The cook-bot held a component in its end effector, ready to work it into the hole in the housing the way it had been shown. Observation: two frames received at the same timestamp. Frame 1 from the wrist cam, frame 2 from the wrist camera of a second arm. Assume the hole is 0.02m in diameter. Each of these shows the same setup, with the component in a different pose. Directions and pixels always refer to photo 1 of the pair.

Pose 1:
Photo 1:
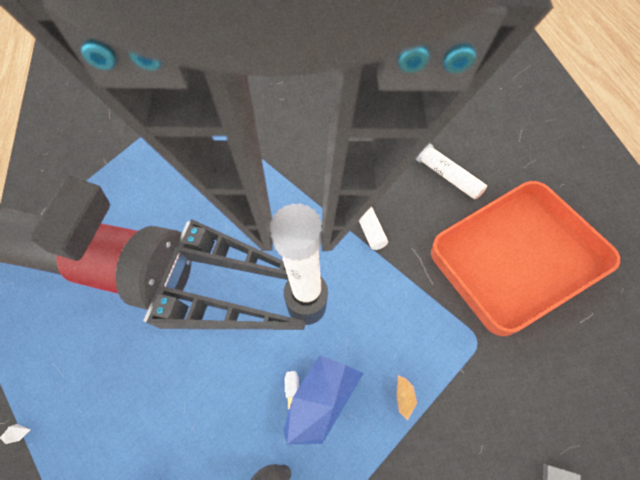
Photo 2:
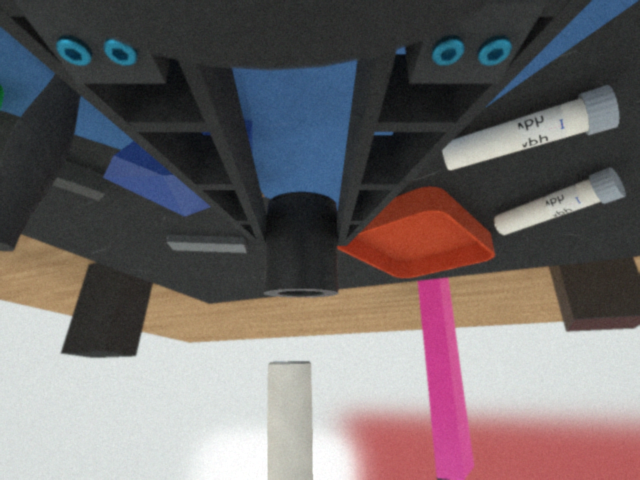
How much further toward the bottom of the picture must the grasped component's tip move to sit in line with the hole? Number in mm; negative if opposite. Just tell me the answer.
-5.3

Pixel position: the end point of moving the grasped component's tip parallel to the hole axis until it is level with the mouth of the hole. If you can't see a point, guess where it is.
(307, 299)

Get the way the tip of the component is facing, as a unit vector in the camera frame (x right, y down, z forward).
[0.04, 0.44, 0.90]

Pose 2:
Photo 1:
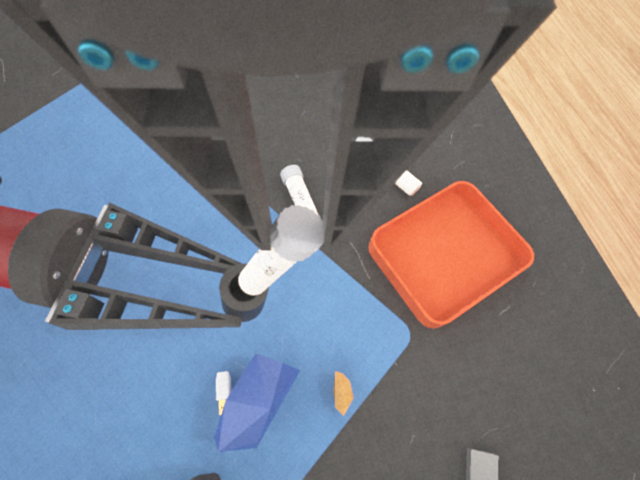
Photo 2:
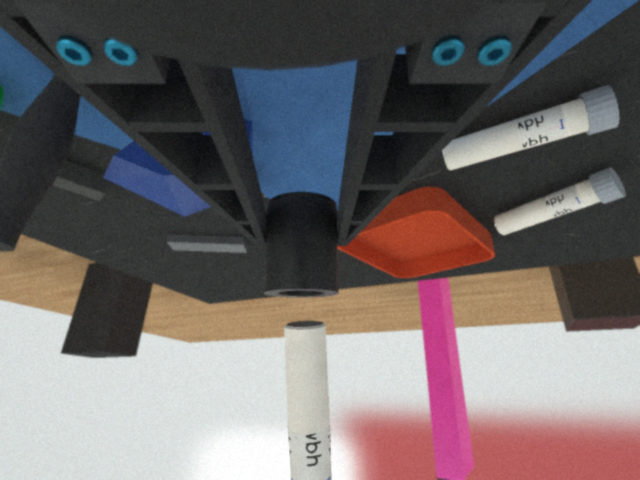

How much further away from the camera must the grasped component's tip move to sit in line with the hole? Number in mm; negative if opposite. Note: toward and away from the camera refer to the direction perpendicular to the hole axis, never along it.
-0.7

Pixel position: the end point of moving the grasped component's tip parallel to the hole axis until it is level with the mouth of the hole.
(252, 286)

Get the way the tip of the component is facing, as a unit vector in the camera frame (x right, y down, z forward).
[-0.38, 0.37, 0.85]

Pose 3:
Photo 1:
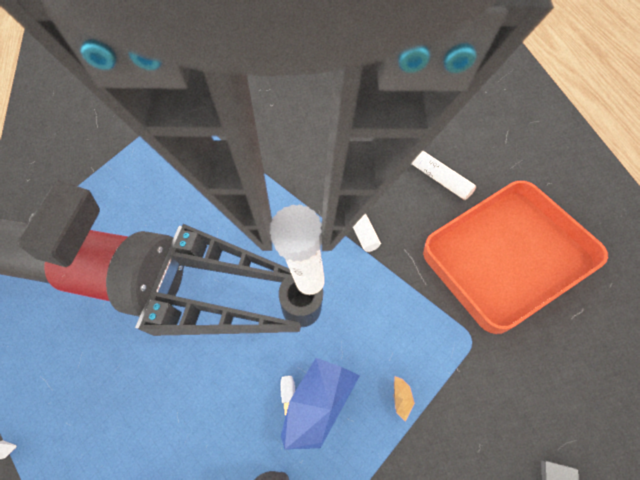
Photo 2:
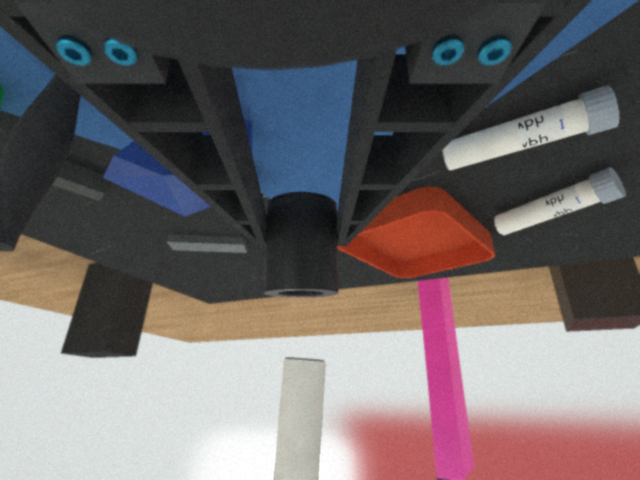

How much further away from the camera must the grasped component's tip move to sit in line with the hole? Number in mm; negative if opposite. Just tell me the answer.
-0.2

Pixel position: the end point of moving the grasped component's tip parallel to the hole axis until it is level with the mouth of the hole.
(309, 292)

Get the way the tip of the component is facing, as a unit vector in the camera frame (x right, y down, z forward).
[0.07, 0.38, 0.92]
